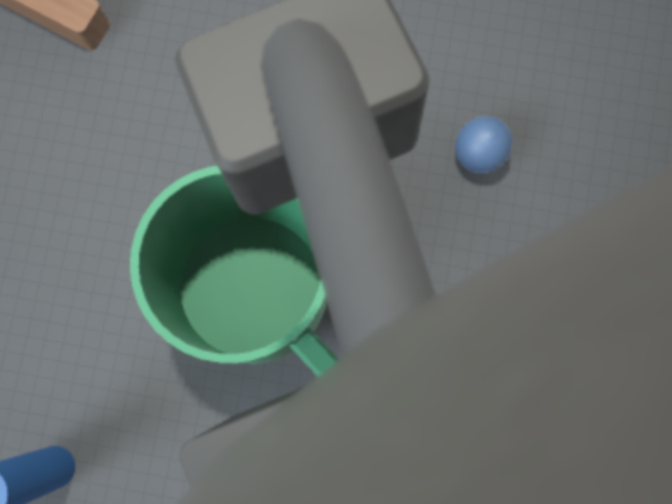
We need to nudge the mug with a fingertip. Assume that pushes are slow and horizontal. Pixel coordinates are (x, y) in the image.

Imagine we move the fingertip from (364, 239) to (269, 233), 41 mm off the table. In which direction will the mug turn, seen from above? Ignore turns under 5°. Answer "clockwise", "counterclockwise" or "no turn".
counterclockwise
